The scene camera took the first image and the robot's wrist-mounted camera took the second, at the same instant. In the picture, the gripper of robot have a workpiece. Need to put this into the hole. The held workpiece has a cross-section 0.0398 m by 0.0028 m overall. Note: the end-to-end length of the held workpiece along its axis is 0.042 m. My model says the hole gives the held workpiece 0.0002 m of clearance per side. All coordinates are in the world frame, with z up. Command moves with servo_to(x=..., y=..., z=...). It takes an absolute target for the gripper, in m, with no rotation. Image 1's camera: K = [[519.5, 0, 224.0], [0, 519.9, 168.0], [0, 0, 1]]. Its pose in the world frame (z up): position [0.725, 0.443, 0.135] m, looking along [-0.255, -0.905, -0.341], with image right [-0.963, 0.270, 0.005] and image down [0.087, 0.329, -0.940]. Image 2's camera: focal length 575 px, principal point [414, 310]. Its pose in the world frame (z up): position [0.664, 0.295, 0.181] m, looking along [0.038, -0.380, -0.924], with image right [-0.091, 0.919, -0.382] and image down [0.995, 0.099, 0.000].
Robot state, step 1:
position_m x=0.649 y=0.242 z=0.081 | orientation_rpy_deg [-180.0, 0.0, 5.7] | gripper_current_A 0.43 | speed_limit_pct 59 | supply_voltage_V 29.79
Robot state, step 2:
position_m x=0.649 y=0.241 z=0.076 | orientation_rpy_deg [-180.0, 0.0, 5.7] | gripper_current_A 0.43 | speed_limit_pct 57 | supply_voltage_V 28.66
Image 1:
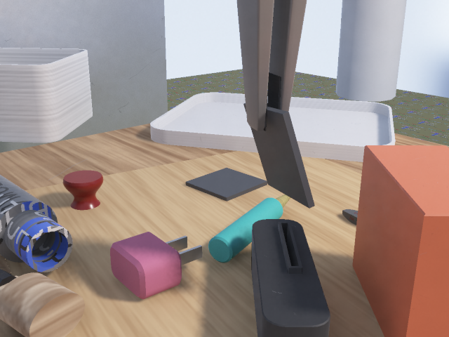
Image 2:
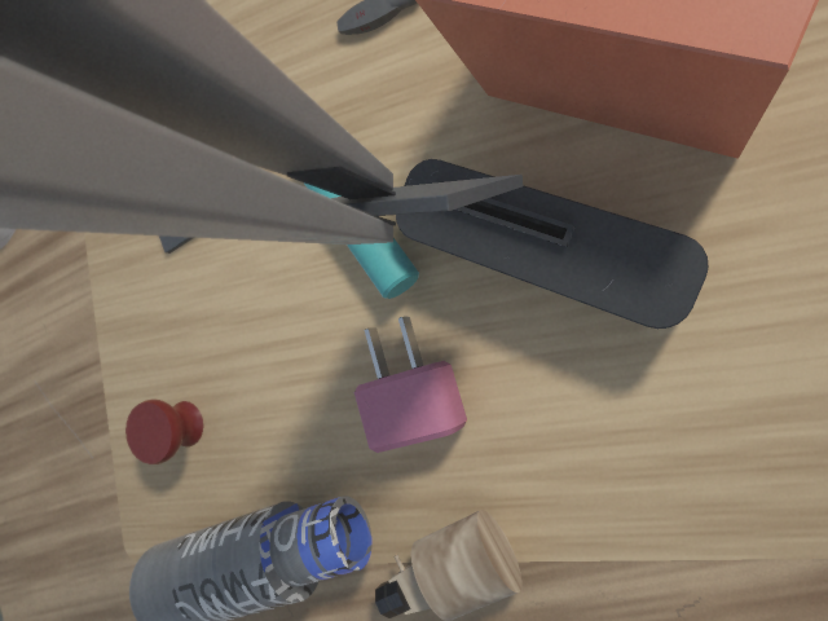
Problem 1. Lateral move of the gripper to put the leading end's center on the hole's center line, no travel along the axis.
servo_to(x=0.651, y=0.249, z=0.076)
